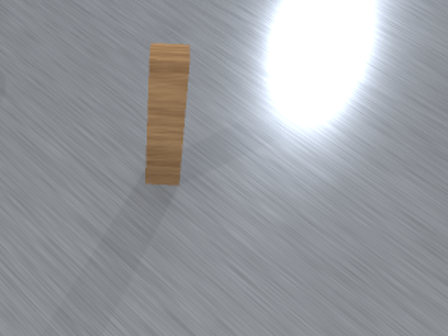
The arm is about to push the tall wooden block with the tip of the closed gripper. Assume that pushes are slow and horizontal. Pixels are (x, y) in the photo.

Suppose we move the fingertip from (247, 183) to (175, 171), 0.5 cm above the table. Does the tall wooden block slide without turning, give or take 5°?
Yes.
